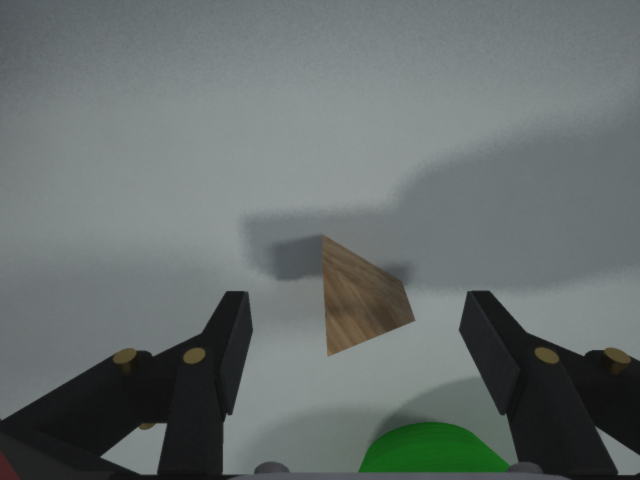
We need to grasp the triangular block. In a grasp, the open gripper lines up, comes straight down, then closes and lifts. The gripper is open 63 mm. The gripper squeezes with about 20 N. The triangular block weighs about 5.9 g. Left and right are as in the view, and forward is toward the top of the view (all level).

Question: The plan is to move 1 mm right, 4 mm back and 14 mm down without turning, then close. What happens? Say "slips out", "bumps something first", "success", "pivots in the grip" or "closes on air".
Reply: success
